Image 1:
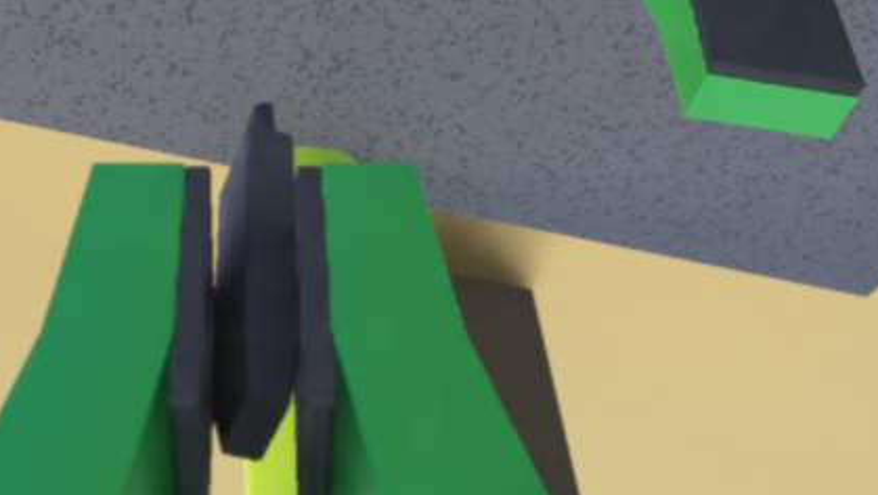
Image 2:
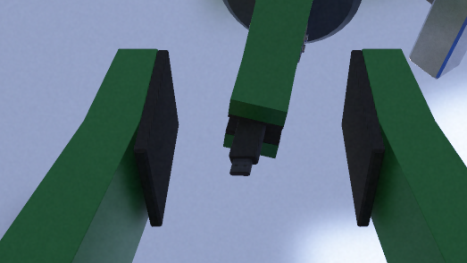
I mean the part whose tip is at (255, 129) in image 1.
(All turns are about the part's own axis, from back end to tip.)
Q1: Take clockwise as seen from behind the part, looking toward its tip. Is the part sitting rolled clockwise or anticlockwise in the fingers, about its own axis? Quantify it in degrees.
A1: clockwise, 18.8°
